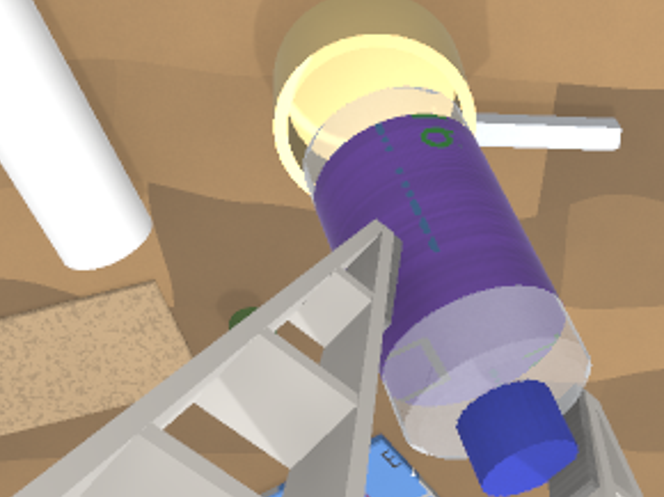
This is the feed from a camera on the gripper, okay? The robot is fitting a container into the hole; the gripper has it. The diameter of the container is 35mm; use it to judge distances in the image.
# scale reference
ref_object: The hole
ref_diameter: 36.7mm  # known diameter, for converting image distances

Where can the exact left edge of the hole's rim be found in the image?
(288, 142)

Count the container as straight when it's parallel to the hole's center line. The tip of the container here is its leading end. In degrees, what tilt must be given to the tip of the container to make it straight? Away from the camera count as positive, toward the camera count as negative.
+17°

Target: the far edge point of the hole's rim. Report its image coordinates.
(388, 203)

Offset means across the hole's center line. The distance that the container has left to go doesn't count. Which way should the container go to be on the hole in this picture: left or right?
left

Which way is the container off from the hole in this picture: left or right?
right

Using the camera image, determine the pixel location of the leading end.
(383, 146)

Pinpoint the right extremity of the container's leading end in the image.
(453, 125)

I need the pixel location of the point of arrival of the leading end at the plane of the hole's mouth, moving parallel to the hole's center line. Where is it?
(381, 133)

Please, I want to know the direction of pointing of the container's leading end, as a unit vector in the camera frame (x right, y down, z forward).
[-0.36, -0.77, 0.52]

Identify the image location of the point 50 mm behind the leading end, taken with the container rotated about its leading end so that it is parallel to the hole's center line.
(407, 295)

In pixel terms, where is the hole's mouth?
(376, 129)

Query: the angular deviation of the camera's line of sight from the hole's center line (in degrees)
29°

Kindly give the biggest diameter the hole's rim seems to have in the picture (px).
176 px

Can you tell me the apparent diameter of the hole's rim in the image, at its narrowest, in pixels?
156 px

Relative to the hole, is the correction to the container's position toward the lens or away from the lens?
Toward the lens

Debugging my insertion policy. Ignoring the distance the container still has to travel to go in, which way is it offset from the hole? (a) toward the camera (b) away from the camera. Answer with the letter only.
b

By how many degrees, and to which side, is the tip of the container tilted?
12° to the left

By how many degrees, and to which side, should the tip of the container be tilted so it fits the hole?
12° to the right

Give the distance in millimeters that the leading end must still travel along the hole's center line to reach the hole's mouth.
6 mm
